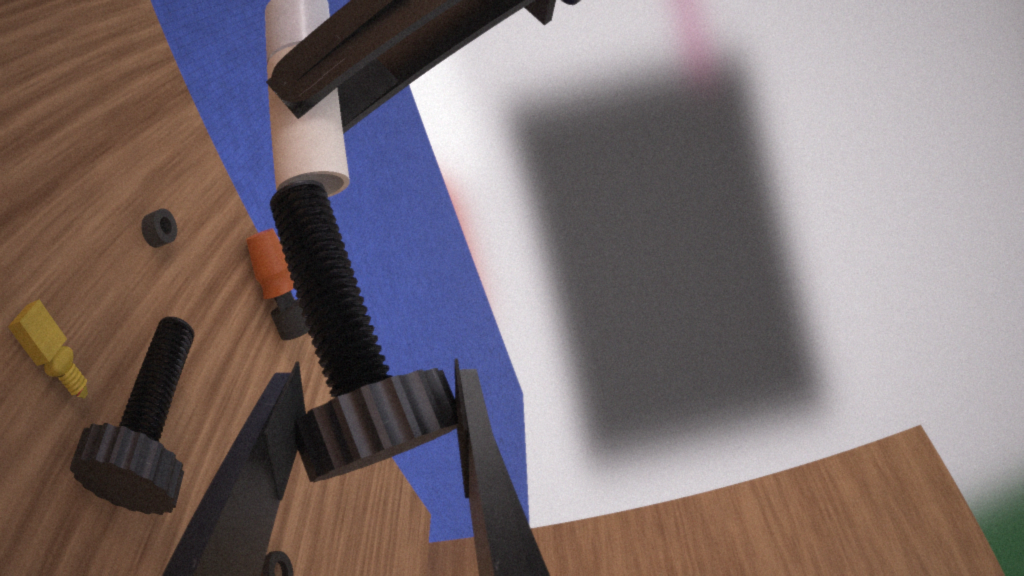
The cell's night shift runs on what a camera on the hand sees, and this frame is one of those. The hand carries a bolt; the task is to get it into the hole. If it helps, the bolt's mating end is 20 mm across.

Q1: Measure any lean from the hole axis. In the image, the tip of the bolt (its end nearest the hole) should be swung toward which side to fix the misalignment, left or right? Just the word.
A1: right

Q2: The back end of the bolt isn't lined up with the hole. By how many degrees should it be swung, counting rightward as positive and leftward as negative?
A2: -9°

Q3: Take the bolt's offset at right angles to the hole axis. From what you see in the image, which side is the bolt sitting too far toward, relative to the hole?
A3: The left

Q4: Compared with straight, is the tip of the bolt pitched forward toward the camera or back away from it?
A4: The tip is pitched back away from the camera.

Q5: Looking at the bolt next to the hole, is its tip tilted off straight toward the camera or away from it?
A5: Its tip is tilted off away from the camera.

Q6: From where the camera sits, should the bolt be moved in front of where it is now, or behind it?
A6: behind

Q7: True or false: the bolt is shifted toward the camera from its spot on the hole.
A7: True
